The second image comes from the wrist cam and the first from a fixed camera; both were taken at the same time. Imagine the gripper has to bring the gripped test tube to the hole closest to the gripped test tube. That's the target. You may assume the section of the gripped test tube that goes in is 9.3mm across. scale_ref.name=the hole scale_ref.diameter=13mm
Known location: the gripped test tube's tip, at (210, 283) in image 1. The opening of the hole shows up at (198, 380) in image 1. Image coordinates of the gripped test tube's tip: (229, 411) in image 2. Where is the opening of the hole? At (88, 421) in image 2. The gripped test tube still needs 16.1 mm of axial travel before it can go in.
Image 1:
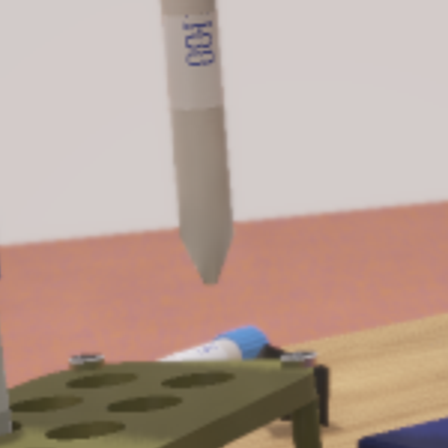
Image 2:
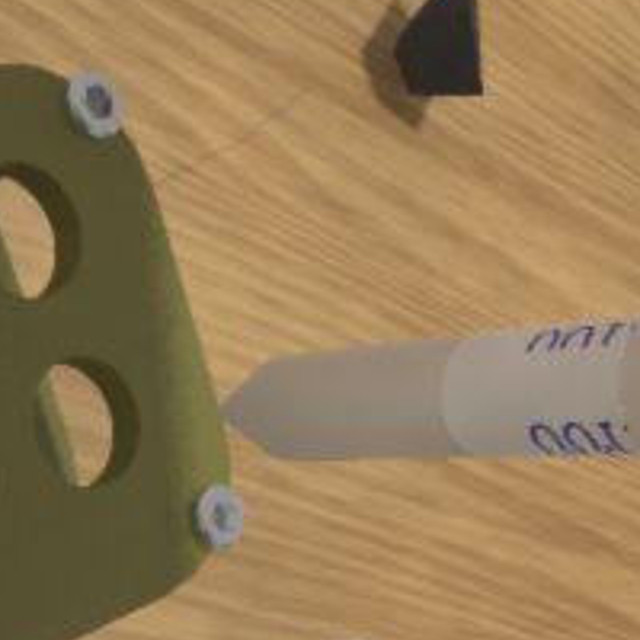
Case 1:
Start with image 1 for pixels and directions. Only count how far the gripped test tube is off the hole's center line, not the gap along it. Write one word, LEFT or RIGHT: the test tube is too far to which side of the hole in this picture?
RIGHT

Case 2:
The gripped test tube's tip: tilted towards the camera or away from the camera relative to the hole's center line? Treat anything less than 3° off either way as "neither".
away

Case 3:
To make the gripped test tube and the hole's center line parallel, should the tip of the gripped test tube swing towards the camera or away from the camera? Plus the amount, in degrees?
towards, 6°

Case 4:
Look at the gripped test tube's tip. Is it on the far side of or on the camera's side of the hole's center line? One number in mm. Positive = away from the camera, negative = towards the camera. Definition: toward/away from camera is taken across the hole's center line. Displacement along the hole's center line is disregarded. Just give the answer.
2

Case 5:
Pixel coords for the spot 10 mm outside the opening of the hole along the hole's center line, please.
(192, 322)

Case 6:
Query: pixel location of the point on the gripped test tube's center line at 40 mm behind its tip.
(192, 51)

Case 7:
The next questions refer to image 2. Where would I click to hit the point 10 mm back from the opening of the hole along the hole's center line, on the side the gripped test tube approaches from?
(150, 407)

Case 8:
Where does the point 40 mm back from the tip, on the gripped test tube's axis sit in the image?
(582, 389)

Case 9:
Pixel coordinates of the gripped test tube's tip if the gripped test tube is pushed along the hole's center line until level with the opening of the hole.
(123, 433)

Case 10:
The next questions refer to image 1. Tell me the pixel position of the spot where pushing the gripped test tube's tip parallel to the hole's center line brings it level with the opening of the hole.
(220, 375)

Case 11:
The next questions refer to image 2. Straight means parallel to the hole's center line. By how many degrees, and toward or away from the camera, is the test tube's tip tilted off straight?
5 degrees, away from the camera.
